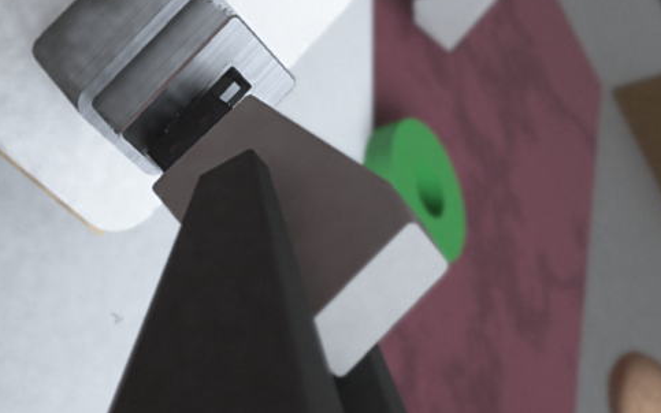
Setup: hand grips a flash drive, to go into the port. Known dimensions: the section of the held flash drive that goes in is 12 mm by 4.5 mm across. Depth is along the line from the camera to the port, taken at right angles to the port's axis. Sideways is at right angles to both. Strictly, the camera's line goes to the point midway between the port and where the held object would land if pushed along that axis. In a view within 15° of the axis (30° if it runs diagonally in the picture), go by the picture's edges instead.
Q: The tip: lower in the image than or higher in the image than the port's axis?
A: lower
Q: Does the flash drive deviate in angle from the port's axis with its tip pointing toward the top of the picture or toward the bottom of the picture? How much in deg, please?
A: 1 degree down
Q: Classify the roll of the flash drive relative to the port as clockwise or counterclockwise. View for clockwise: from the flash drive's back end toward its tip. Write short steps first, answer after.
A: Across its tip, its midline runs from [155, 163] to [220, 102]
Matched to the port, that would run from [157, 165] to [218, 100]
So it's rolled about 4° clockwise
=> clockwise
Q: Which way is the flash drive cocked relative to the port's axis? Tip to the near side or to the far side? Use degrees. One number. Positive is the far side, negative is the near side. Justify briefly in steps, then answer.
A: Tip at [188, 132]
50 mm back along its center line: [366, 291]
If it were straight, that would be at [398, 327]
The difference has a component of 45.1 px to the near side
At about 8.32 px/mm, that's 45.1 / 8.32 = 5.4 mm
Its back end leans asin(5.4 / 50) = 6° that way, so its tip points to the far side
=> 6
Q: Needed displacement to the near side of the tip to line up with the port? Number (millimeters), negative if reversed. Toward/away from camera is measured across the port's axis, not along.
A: -0.5
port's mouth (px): [211, 108]
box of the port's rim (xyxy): [169, 64, 252, 151]
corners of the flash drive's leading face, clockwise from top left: [145, 152], [210, 90], [230, 113], [165, 174]
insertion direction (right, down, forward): [-0.42, -0.26, 0.87]
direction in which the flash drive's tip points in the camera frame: [-0.35, -0.18, 0.92]
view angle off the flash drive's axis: 24 degrees
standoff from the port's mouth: 0.4 mm
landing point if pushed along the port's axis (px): [187, 131]
